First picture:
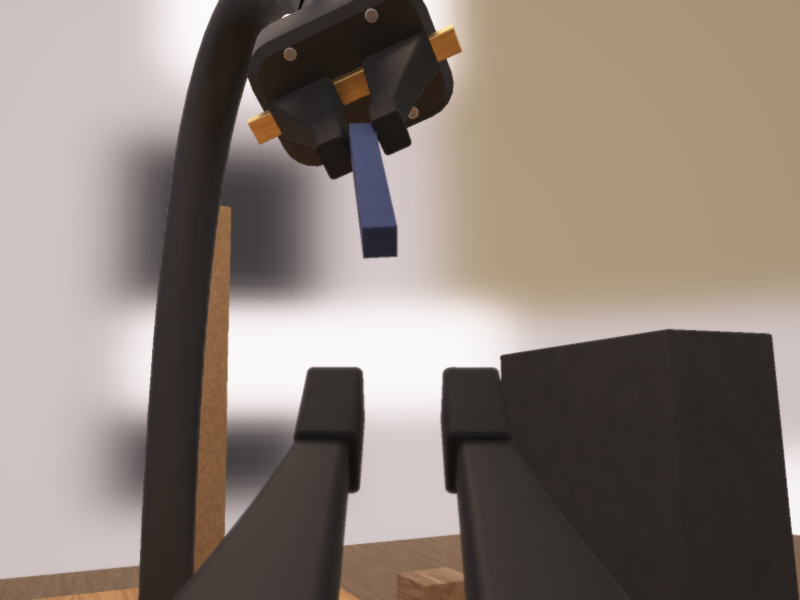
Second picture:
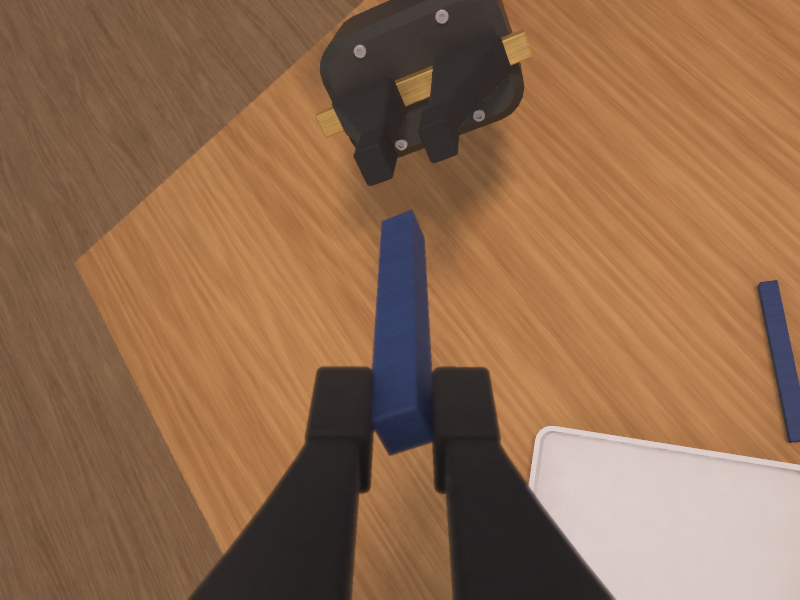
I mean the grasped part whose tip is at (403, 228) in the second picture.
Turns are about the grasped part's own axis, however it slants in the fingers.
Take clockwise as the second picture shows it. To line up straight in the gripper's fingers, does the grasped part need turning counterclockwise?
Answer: no
